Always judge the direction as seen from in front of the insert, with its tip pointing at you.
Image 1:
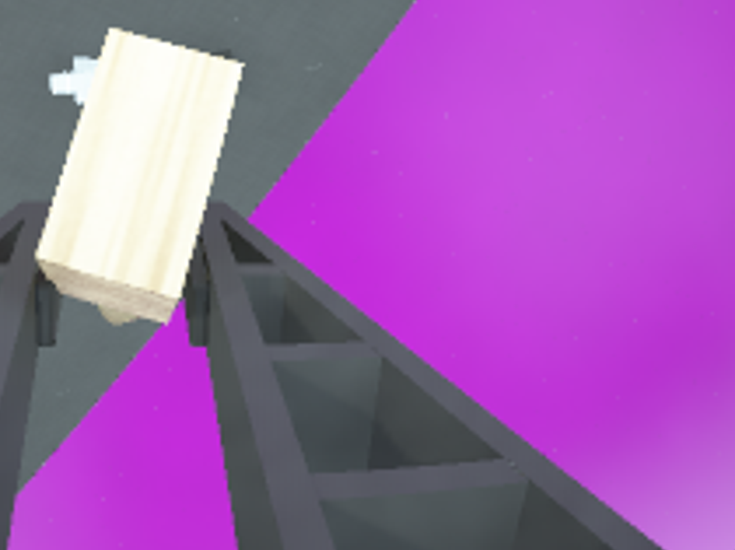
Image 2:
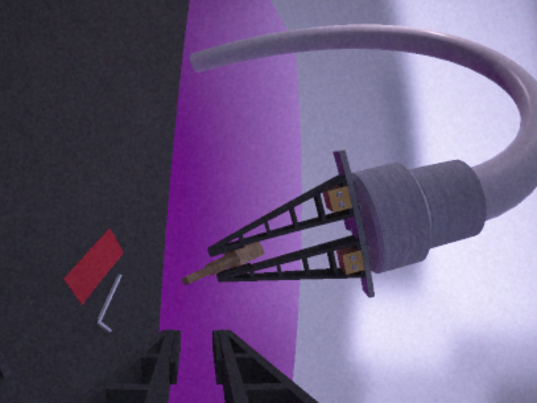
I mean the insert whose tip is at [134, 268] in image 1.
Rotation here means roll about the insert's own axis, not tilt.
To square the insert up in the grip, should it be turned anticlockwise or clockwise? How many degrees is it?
Clockwise, 16°
